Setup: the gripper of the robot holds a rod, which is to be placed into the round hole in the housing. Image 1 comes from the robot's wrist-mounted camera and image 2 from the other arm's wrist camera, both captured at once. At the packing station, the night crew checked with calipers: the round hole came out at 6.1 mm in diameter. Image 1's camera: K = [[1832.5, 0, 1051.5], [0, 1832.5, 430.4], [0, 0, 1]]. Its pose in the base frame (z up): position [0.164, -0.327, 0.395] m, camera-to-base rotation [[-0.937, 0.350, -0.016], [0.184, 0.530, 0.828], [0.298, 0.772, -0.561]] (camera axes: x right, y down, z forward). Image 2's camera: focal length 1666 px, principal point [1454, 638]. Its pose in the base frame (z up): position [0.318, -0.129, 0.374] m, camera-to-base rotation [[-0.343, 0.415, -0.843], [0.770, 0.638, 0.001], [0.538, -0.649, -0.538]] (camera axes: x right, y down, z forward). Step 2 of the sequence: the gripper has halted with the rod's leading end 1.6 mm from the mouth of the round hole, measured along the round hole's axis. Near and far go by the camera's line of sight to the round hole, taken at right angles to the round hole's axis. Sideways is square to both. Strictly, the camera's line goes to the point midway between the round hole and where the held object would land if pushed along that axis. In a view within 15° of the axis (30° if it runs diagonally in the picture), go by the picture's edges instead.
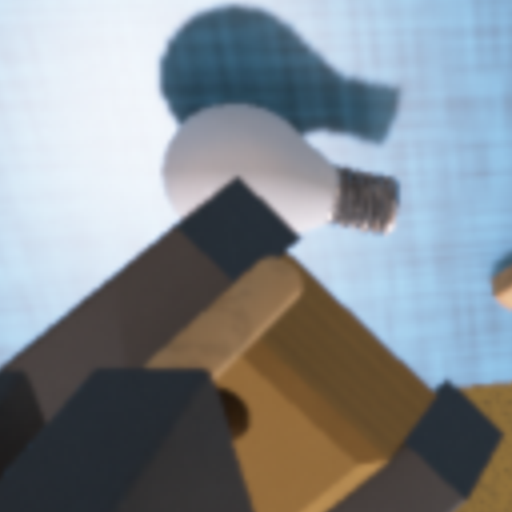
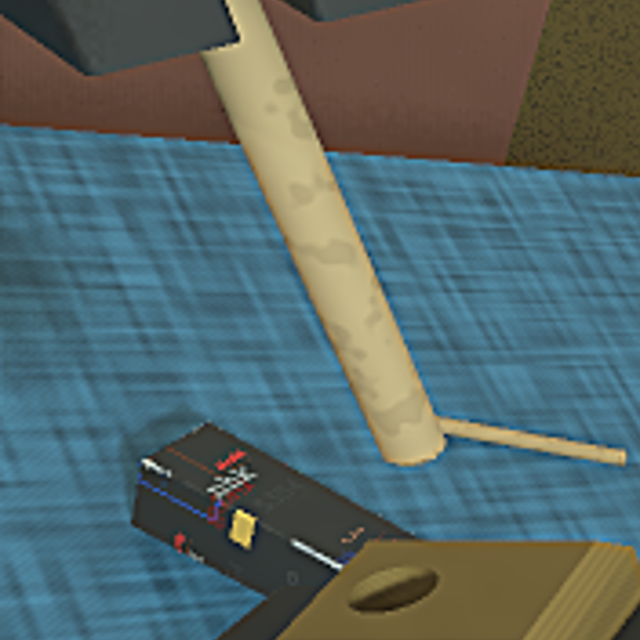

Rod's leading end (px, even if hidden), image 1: [279, 279]
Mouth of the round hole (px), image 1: [219, 413]
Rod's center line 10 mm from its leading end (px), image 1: [236, 320]
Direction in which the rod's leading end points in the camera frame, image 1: [0.01, -0.44, 0.90]
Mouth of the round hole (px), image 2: [392, 589]
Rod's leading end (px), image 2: [417, 455]
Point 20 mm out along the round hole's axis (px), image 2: [278, 349]
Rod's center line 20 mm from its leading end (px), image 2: [316, 226]
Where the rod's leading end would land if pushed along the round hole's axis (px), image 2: [424, 472]
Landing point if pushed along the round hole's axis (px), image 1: [286, 272]
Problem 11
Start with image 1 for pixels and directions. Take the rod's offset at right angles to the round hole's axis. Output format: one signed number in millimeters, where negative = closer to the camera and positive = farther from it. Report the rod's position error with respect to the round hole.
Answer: -17.1
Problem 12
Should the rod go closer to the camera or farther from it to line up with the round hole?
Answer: Farther
